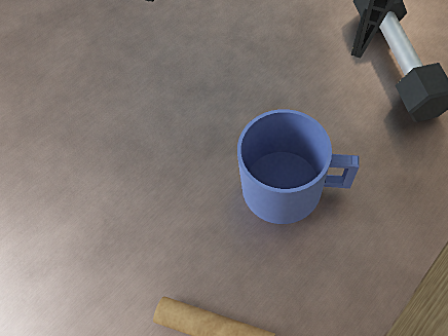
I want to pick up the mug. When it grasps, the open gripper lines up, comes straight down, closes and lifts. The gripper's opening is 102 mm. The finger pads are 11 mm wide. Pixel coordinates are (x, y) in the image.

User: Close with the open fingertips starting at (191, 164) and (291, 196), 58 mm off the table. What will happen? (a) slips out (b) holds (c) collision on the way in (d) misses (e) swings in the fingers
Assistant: c
